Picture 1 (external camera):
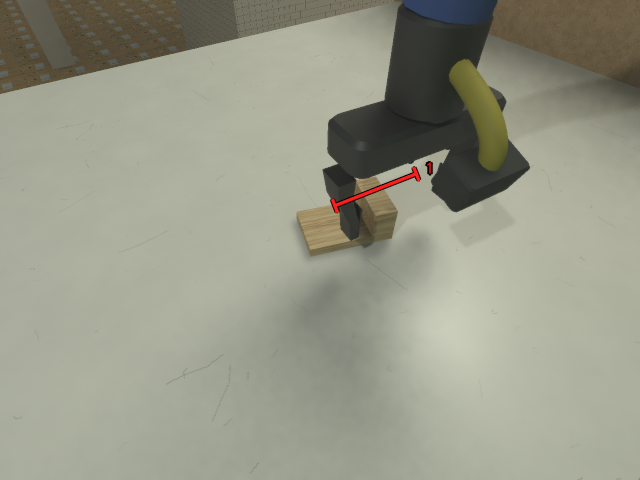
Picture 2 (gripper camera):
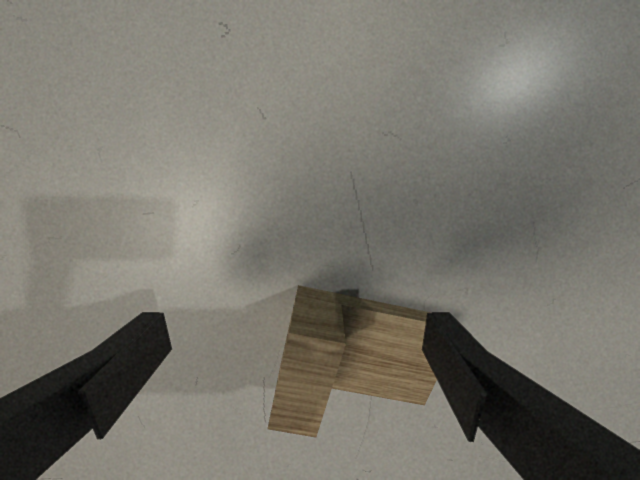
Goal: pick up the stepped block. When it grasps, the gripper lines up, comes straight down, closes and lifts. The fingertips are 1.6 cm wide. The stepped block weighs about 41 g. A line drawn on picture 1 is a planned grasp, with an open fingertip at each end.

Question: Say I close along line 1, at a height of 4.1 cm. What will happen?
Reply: The fingers miss it, and close on air.
